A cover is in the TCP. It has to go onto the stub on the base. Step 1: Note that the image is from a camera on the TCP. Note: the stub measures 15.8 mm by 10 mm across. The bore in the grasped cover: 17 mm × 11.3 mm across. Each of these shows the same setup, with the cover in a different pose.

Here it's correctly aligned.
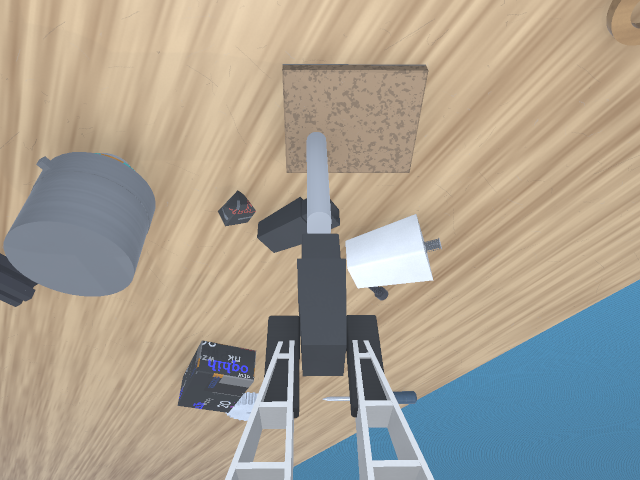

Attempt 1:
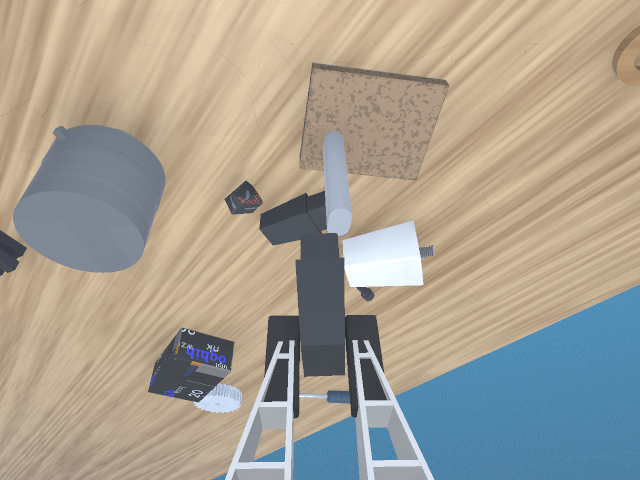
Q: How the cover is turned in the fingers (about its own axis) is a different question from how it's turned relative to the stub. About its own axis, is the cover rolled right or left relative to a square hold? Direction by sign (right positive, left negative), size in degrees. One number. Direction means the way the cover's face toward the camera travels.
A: -3.1

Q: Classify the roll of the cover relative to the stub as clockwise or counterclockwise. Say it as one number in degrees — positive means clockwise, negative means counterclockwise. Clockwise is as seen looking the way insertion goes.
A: -10.2

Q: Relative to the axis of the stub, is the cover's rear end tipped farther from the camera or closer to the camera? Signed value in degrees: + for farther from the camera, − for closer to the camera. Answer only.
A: 0.0

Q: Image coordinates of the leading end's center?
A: (319, 251)

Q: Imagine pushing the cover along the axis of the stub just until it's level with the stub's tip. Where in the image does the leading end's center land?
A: (318, 216)

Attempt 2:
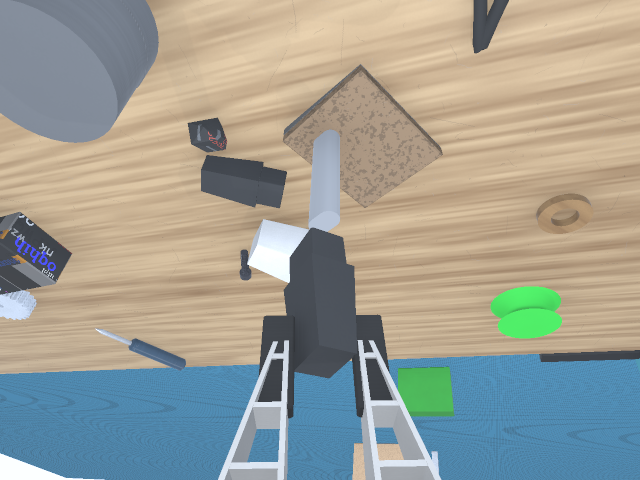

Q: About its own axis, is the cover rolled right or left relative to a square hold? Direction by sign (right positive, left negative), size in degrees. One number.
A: 27.2

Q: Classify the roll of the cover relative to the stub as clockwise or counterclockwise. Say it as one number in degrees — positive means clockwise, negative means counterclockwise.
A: -16.4

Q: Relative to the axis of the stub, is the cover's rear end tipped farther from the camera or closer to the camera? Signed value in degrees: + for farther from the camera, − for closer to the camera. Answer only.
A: 0.7

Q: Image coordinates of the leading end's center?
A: (315, 248)

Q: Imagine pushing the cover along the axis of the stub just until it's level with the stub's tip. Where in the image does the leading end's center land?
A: (317, 205)

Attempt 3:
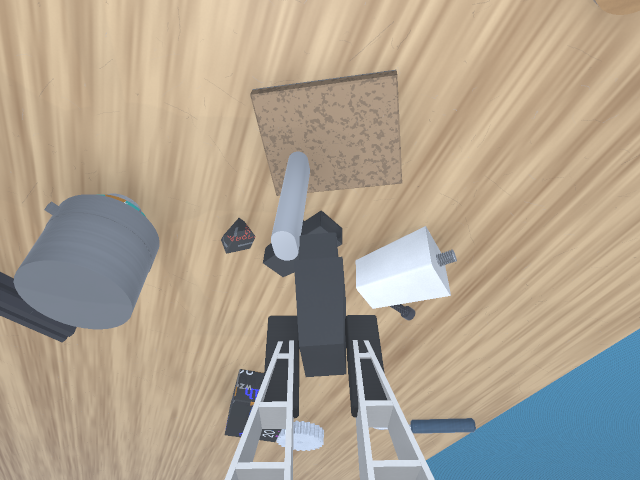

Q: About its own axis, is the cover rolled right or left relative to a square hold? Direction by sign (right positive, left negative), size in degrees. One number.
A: -6.1

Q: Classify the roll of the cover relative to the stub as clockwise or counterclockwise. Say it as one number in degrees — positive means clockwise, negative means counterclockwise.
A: 3.9

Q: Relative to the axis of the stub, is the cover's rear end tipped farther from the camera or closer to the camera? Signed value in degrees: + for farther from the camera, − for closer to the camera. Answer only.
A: 2.4

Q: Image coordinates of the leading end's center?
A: (319, 251)

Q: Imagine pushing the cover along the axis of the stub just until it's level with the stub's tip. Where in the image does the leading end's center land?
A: (320, 243)

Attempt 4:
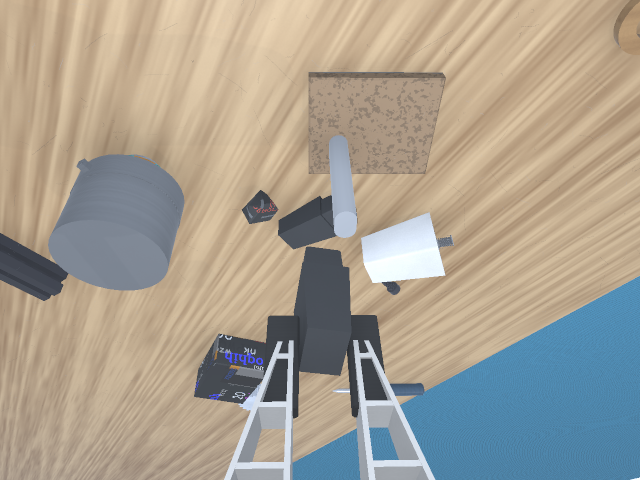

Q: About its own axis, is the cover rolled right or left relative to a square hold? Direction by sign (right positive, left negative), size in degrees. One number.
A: 9.1

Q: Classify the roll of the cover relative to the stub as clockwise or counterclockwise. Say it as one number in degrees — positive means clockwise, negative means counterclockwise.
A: 9.1

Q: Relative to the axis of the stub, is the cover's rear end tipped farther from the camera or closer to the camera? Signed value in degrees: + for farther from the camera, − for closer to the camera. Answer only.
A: -15.5

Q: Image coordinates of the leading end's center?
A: (319, 269)

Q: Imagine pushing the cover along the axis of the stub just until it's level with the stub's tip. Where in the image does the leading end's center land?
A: (318, 224)
